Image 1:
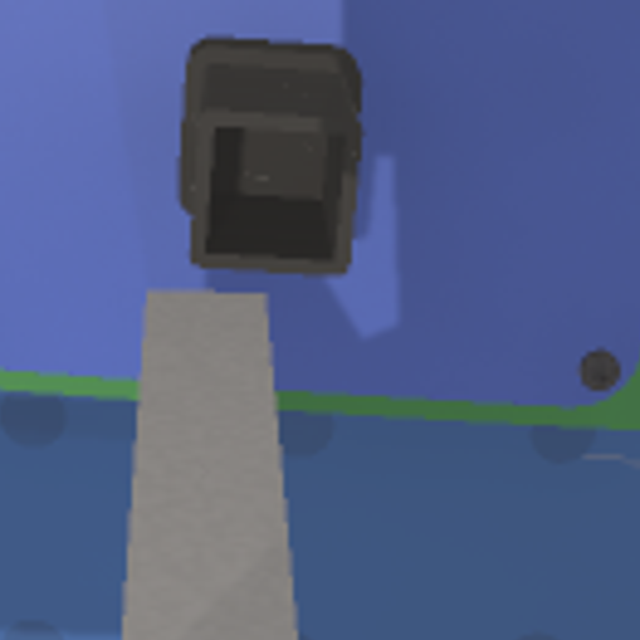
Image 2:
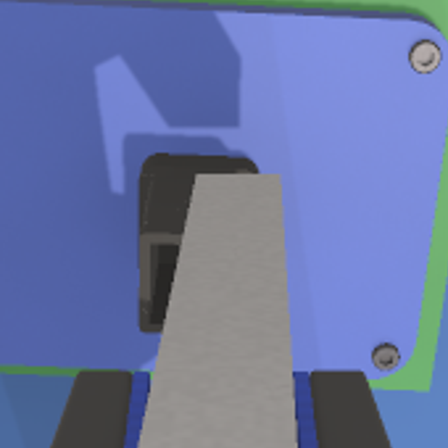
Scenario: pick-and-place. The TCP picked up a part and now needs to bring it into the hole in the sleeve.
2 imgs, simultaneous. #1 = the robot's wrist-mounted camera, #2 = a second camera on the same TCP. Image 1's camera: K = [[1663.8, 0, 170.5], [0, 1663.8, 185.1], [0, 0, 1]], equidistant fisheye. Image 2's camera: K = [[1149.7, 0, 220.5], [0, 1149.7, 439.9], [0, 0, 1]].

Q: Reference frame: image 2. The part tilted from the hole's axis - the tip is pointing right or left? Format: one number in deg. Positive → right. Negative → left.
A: 1
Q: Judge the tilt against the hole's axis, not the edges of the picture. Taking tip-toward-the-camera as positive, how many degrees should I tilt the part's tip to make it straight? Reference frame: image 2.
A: 5 degrees
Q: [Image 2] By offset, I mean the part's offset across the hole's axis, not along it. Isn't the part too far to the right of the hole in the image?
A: Yes
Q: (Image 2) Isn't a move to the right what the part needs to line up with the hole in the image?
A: No
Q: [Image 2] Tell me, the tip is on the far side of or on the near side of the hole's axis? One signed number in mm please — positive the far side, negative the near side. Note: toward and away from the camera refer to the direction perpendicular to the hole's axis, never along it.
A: -14.3
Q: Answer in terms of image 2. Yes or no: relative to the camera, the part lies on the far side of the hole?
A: No
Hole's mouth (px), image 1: (275, 194)
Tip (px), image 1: (204, 345)
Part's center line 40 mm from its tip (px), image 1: (206, 559)
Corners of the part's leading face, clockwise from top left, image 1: (146, 290), (265, 293), (260, 399), (144, 396)
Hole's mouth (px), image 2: (193, 286)
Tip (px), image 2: (238, 215)
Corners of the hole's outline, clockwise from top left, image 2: (150, 243), (239, 247), (234, 327), (149, 324)
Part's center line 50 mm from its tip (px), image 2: (229, 346)
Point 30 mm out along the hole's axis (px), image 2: (186, 378)
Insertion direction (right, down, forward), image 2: [0.01, -0.52, 0.86]
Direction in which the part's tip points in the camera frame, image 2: [0.03, -0.44, 0.90]
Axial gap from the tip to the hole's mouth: 7.0 mm
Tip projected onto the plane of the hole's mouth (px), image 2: (238, 198)
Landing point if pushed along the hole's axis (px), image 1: (205, 322)
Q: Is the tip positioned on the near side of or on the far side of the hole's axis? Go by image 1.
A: Far side
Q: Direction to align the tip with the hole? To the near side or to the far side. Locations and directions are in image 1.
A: Near side
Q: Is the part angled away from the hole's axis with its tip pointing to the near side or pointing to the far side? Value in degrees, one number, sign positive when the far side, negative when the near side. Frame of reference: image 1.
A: -5
